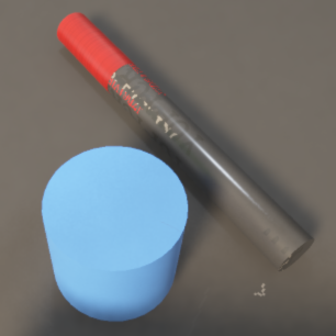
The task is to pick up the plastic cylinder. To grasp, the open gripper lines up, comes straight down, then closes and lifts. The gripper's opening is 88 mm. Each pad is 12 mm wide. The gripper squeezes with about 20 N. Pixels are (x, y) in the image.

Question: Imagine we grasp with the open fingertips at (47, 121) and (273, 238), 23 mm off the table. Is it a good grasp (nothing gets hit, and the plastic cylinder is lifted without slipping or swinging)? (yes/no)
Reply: no
